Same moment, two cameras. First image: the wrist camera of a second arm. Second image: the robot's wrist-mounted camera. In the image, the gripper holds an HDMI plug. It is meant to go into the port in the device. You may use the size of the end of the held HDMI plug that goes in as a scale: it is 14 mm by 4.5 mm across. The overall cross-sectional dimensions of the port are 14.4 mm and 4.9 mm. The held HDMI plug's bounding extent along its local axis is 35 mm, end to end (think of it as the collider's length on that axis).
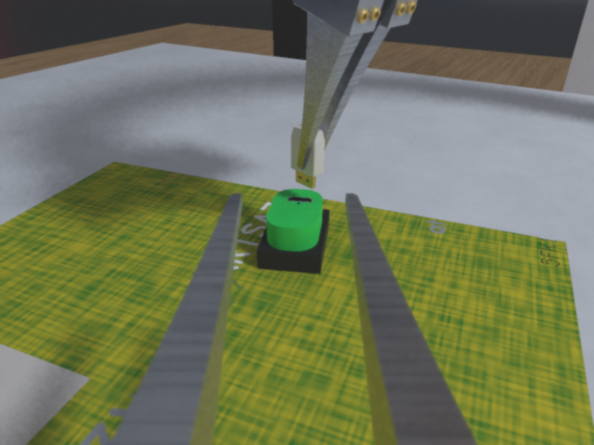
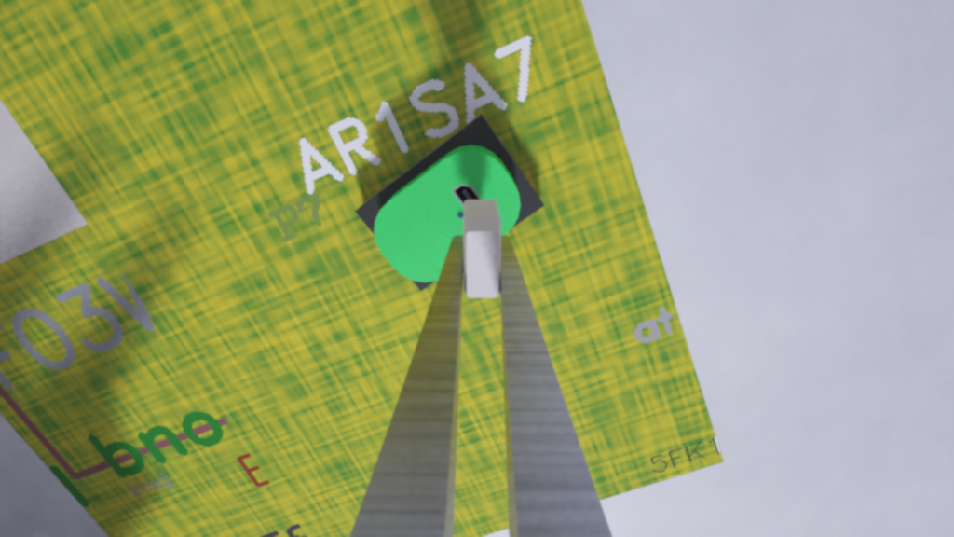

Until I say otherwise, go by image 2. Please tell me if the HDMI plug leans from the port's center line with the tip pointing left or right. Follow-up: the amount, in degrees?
Left, 1°
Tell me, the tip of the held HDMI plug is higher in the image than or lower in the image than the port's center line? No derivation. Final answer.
Lower
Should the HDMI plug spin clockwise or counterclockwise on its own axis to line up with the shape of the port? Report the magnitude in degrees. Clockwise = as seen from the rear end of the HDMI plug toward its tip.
Counterclockwise, 36°
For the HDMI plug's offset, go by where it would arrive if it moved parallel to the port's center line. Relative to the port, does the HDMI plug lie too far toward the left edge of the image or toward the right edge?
It lies too far toward the right edge.
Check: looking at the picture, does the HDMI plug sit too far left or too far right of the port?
Too far right
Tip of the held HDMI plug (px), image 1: (306,184)
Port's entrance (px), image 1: (300,199)
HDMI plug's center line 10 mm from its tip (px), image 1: (306,169)
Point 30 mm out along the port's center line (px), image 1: (299,154)
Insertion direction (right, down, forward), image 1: [0.02, 0.85, 0.52]
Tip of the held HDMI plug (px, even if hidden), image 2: (479,224)
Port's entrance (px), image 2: (473,205)
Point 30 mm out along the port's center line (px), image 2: (472,230)
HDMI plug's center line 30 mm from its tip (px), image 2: (482,258)
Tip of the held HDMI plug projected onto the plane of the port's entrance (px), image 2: (479,216)
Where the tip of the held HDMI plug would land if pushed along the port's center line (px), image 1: (306,200)
